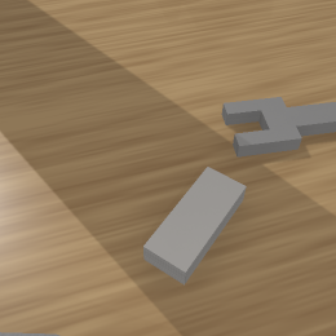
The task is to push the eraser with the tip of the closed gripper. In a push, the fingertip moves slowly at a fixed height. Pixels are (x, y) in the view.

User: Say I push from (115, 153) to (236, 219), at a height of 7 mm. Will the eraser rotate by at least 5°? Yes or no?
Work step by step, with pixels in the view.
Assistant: In the view, it goes mostly right.
The center of mass is at (196, 221).
The push's line passes above the center of mass.
Pushing right, above the center of mass, turns it clockwise.
Answer: Yes
